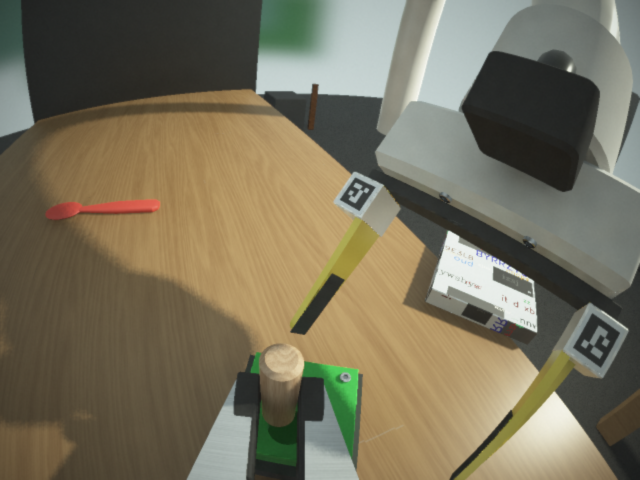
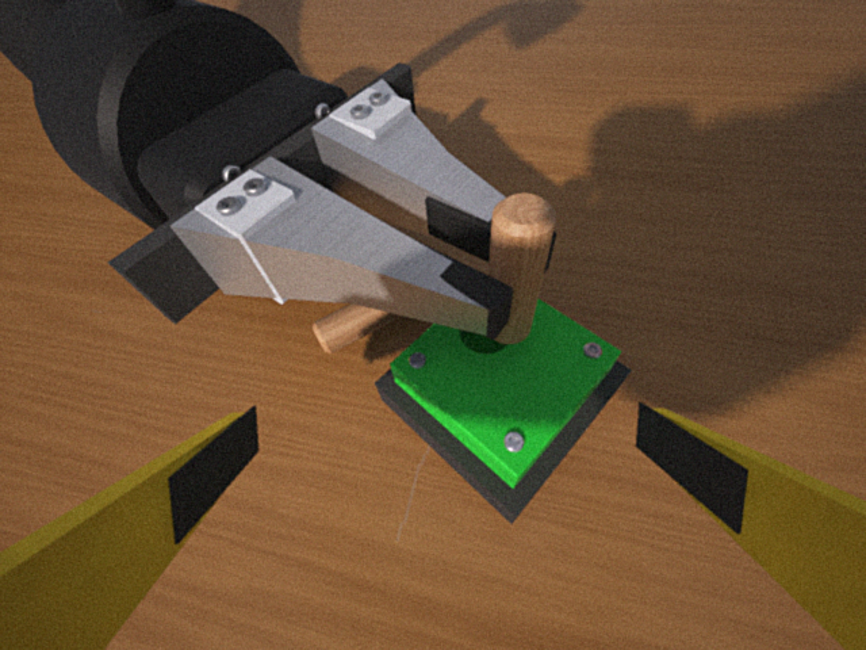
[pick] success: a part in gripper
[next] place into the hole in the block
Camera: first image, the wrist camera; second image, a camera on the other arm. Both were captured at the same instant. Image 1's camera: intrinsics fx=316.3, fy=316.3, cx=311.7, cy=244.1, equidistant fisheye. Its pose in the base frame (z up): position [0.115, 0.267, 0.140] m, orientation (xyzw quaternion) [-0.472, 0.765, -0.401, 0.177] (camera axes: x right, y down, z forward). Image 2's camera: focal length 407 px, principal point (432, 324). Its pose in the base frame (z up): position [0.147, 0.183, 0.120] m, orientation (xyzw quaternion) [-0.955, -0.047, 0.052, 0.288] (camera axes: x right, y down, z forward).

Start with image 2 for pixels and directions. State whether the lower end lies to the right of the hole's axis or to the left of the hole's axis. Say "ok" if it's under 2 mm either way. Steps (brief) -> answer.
Lower end at (507, 328), hole at (485, 330)
Gap along the axis ≈ 1.0 mm
Pushed straight in, it lands at (507, 330)
Its miss has a component of 21.5 px to the right
Scale that way ≈ 3.66 px/mm
Offset = 21.5 / 3.66 = 5.9 mm
Answer: Right
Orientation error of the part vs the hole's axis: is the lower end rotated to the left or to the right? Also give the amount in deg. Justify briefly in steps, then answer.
Lower end at (507, 328)
30 mm back along its center line: (518, 250)
If it were straight, that would be at (518, 250)
The difference has a component of 0.0 px to the left
At about 4.79 px/mm, that's 0.0 / 4.79 = 0.0 mm
Its top leans asin(0.0 / 30) = 0° that way
Answer: 0°
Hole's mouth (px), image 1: (287, 426)
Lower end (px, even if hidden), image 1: (278, 413)
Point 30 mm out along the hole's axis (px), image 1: (291, 394)
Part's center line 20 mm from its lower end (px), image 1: (279, 391)
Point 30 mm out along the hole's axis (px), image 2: (490, 255)
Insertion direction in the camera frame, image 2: [0.07, 0.55, 0.83]
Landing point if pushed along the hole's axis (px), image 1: (278, 414)
